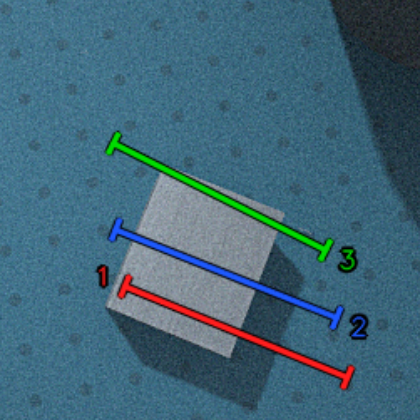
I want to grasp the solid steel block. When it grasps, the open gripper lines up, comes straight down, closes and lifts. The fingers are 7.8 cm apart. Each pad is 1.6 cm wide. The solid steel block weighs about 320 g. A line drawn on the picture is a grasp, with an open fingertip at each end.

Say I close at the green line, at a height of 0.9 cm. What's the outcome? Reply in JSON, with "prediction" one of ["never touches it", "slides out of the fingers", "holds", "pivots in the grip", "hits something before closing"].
{"prediction": "holds"}
